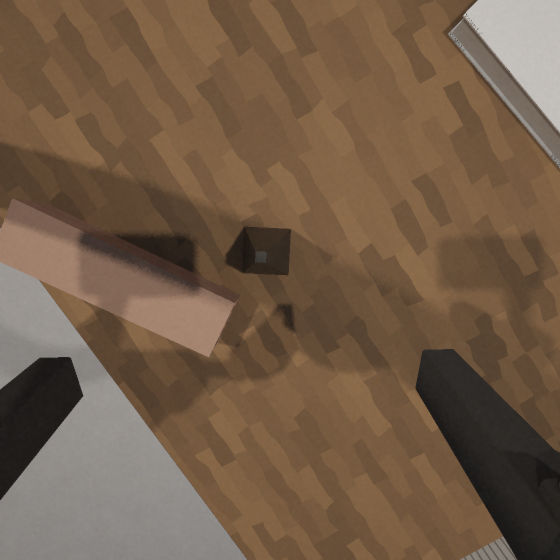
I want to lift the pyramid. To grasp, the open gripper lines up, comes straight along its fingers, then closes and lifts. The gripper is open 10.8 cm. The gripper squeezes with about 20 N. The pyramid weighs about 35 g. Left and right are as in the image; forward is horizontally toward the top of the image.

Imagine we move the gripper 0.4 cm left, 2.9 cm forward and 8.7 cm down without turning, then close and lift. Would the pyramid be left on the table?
No
